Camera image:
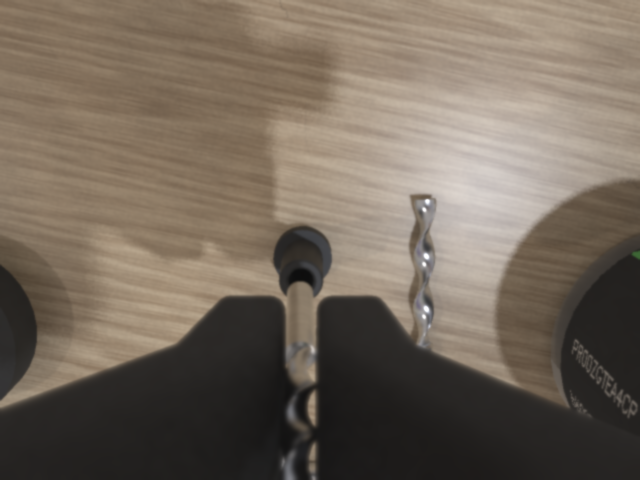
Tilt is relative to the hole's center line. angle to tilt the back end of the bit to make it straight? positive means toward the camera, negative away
+2°
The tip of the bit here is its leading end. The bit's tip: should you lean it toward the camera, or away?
away
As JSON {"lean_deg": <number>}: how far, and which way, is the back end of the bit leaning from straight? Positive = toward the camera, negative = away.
{"lean_deg": -2}
